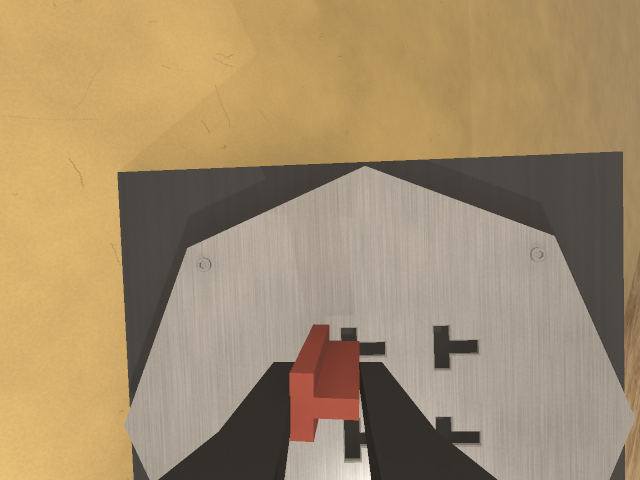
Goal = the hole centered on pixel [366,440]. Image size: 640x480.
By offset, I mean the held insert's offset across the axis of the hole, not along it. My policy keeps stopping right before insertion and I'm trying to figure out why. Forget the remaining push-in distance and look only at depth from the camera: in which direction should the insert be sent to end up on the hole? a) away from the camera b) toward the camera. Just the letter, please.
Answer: a
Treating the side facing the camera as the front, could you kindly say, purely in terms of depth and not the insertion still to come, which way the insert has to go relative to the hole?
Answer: Toward the back
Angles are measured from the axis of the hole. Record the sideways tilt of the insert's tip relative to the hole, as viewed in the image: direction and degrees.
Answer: Right, 3°
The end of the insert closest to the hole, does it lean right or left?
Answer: It leans right.
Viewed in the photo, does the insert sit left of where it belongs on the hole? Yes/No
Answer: Yes
